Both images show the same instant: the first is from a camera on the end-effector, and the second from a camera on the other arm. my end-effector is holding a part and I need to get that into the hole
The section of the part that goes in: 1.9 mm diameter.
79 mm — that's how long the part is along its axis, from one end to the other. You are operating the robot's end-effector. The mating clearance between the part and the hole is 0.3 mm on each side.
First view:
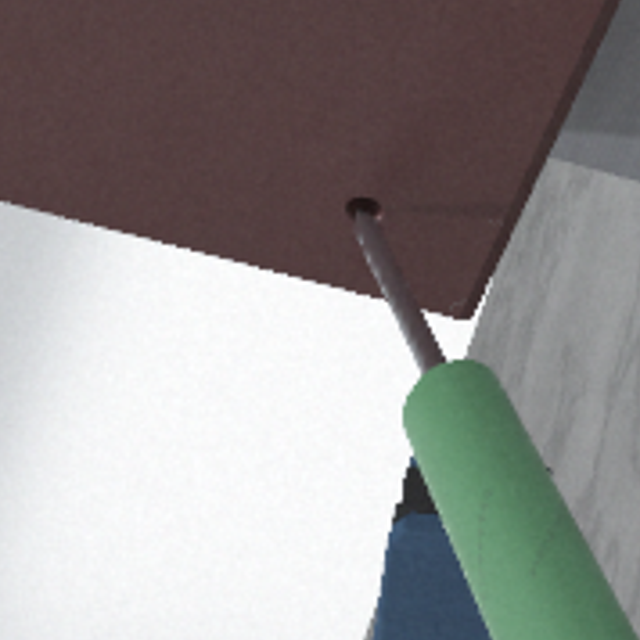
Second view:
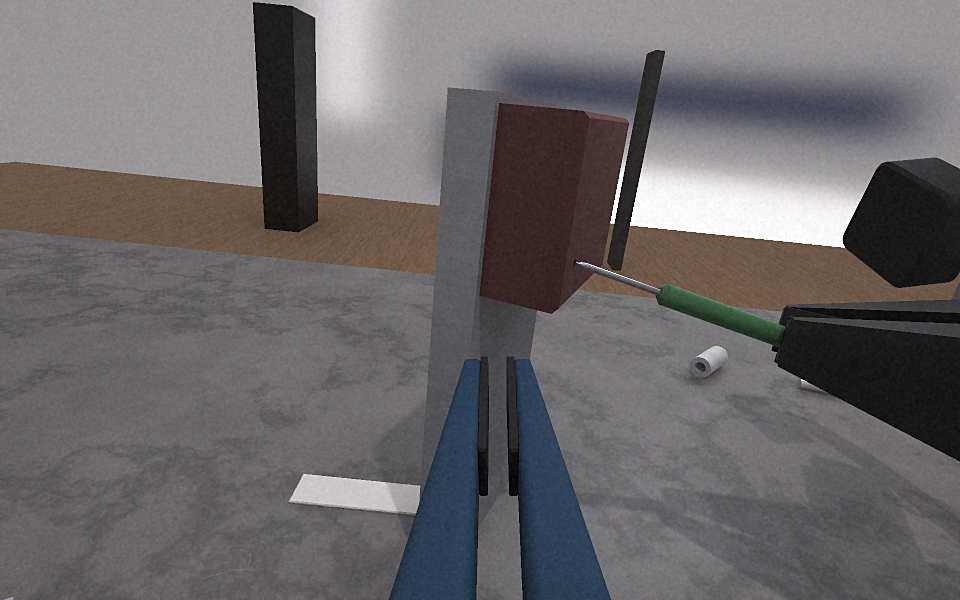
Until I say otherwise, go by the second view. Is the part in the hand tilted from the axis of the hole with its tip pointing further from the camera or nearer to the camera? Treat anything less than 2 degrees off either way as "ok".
nearer
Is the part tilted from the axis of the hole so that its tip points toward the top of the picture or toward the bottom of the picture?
up
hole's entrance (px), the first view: [364, 210]
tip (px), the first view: [358, 210]
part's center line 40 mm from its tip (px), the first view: [502, 510]
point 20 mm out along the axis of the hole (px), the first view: [308, 437]
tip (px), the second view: [575, 262]
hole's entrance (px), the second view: [574, 263]
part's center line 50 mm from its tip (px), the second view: [724, 316]
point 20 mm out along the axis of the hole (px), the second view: [646, 278]
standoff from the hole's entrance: 0.2 mm
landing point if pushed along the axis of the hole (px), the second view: [574, 262]
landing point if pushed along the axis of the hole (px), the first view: [359, 208]
